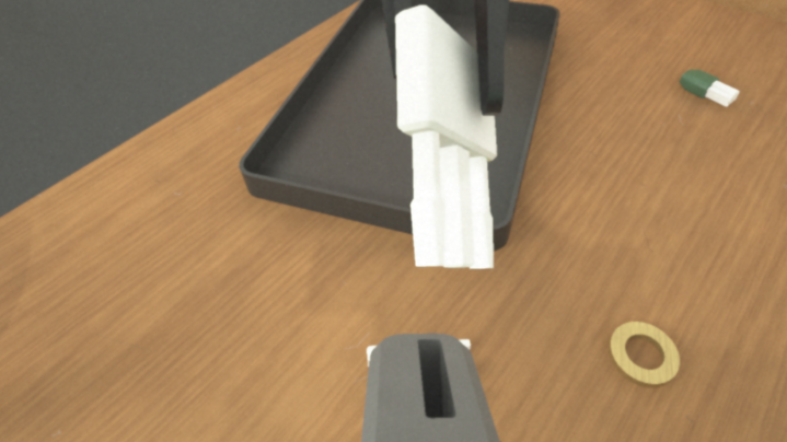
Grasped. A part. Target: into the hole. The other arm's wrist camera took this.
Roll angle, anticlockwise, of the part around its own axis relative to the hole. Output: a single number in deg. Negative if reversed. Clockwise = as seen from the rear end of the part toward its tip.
-31
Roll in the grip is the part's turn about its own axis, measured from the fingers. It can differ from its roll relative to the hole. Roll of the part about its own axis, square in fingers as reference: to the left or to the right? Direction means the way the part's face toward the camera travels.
Left
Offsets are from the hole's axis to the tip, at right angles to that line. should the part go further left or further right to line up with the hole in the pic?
further left
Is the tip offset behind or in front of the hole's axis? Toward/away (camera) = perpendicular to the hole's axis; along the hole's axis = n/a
Behind
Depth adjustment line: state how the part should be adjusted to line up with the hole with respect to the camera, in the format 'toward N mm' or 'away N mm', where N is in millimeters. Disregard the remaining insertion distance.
toward 2.7 mm
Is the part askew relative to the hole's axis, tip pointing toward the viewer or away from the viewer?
Toward
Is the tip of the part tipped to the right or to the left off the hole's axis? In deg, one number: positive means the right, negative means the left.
+2
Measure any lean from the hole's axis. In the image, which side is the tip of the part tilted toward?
Right
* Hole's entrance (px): (434, 372)
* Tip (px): (458, 267)
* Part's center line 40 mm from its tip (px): (449, 69)
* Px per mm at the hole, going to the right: 5.3
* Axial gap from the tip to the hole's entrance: 19.5 mm
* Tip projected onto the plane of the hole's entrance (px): (459, 366)
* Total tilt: 18 deg
